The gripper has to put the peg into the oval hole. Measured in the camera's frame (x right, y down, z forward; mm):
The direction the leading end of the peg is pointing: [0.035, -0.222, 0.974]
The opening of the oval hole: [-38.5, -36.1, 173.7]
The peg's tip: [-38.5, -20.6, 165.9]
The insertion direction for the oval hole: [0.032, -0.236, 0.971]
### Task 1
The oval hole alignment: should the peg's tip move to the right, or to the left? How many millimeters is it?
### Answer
0 mm
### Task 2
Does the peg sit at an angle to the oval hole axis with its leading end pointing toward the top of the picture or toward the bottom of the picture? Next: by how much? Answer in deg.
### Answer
1° down
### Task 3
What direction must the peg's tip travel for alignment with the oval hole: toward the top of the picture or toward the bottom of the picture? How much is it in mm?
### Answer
13 mm up
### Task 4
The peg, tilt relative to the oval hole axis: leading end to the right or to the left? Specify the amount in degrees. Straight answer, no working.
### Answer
0°
